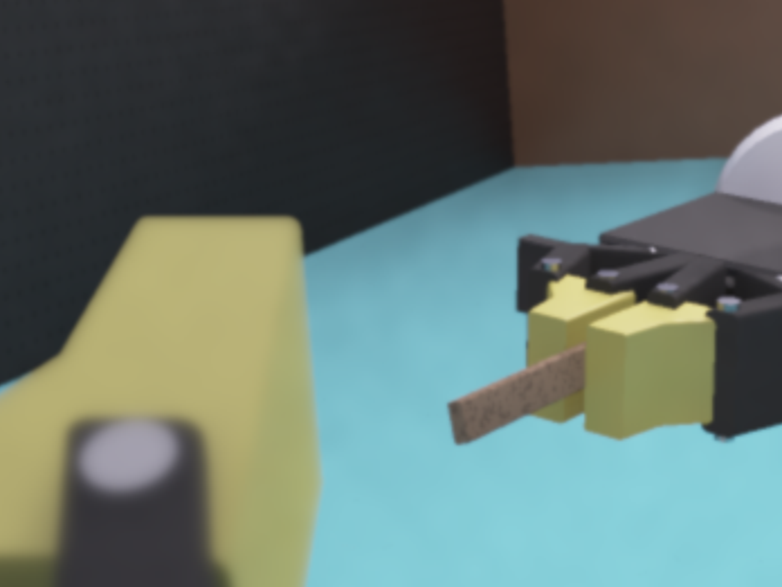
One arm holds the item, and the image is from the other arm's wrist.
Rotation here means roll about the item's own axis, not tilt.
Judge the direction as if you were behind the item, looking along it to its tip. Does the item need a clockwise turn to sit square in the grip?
no
